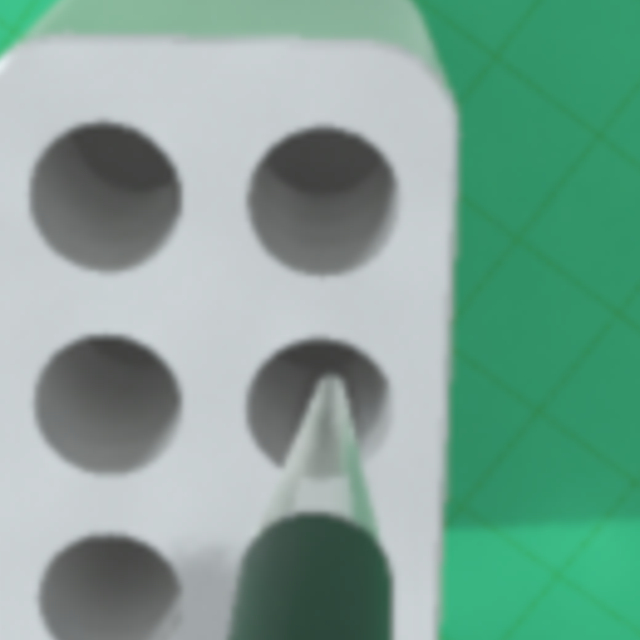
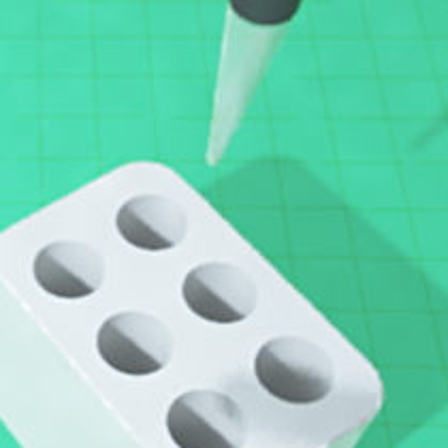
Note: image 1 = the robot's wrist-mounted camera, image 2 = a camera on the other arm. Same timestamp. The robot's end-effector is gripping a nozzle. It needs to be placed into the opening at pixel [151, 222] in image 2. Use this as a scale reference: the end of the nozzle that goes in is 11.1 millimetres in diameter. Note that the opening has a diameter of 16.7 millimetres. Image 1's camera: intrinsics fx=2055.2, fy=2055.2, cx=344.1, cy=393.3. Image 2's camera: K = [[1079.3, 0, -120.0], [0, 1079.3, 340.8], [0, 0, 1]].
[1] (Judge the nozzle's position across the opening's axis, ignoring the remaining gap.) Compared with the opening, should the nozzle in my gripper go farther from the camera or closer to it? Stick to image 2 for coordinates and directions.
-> It should go farther from the camera.
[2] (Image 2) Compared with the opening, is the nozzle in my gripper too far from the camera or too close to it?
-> It's too close to the camera.
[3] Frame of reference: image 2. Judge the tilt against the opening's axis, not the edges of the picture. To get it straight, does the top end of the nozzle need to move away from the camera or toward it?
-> Away
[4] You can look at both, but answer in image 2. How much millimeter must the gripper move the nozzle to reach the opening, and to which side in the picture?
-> 9.2 mm to the left
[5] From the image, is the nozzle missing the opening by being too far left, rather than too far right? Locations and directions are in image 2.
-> No
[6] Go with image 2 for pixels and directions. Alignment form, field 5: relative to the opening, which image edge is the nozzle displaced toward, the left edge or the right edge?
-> Right edge
